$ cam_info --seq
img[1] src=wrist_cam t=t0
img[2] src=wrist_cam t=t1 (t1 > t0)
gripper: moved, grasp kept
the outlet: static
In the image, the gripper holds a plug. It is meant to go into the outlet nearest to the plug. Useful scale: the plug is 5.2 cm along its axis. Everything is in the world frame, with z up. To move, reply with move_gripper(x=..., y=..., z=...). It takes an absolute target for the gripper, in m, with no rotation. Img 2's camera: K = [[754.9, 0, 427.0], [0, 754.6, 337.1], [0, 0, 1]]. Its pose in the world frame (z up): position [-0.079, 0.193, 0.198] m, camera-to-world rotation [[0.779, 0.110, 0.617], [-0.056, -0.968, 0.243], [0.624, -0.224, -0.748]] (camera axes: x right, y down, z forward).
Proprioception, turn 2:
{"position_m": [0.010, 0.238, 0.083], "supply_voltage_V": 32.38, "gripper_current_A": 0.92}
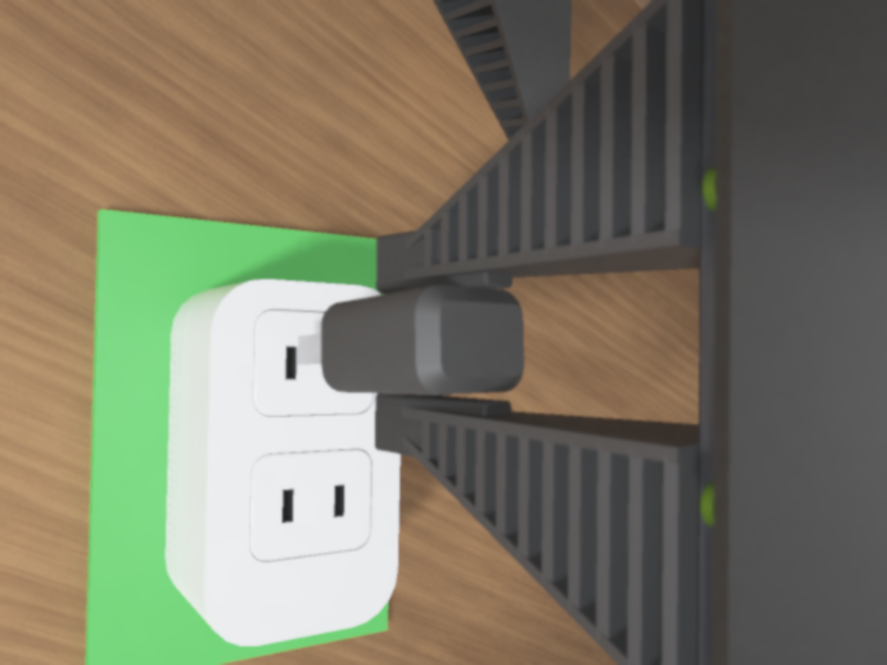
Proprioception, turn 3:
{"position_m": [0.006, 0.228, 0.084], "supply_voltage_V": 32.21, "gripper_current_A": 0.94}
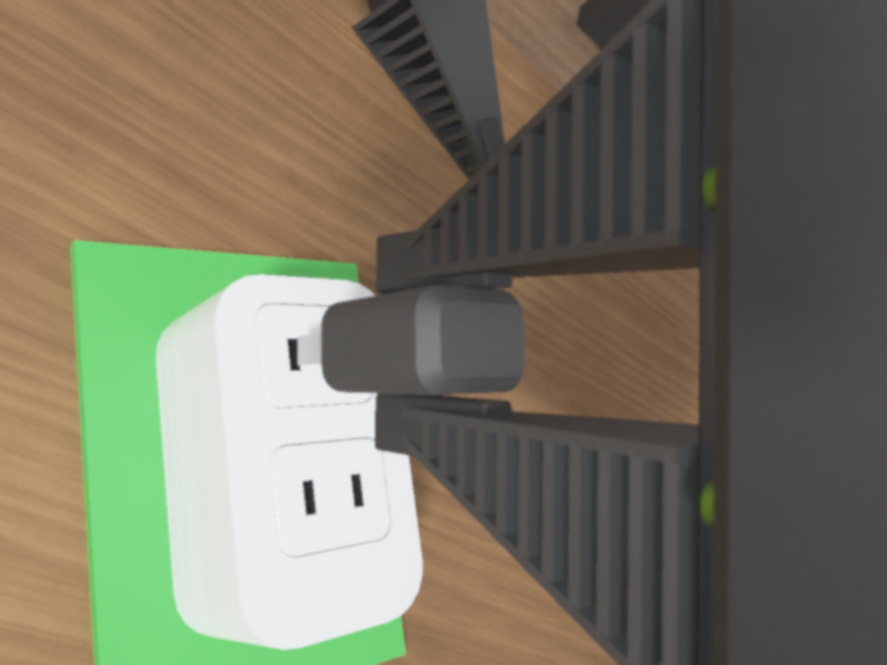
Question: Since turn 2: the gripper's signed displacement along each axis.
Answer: [-0.004, -0.010, 0.001]
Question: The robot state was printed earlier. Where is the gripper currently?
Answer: [0.006, 0.228, 0.084]
